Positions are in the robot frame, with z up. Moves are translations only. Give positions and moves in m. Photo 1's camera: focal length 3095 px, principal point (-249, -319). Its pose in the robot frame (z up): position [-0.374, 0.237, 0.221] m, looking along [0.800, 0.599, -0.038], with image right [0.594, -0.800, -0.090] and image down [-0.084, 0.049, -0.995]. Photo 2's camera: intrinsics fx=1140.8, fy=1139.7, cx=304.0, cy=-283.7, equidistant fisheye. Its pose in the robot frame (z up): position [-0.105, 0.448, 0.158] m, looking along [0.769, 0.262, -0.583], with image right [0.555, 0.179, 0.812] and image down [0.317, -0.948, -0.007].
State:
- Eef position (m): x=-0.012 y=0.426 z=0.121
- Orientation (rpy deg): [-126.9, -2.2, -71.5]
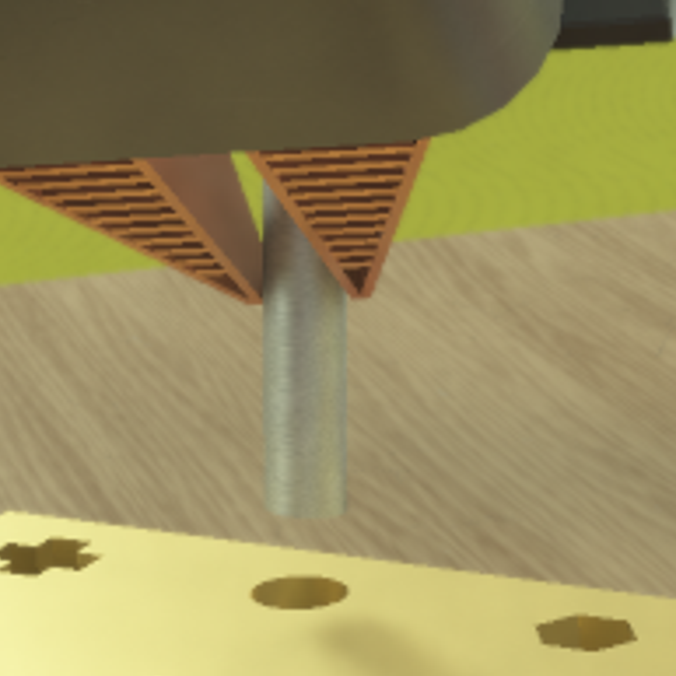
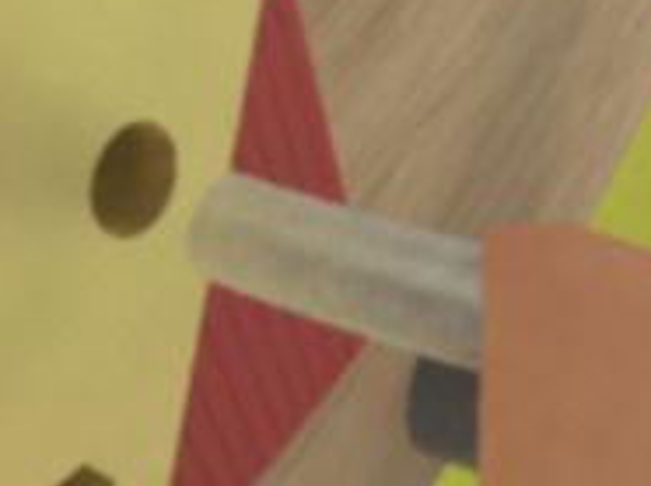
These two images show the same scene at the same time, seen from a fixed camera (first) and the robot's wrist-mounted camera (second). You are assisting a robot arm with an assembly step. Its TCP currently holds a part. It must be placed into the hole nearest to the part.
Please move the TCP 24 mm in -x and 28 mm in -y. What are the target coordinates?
x=-0.036 y=0.398 z=0.121
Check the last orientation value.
[-126.9, -2.2, -71.5]
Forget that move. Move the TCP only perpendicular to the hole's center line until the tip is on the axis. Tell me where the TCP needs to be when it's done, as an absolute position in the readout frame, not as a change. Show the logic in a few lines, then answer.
Now at x=-0.012 y=0.426 z=0.121
Move by x=0.000 y=0.002 z=0.000
x: -0.012 + 0.000 = -0.012
y: 0.426 + 0.002 = 0.428
z: 0.121 + 0.000 = 0.121
Answer: x=-0.012 y=0.428 z=0.121
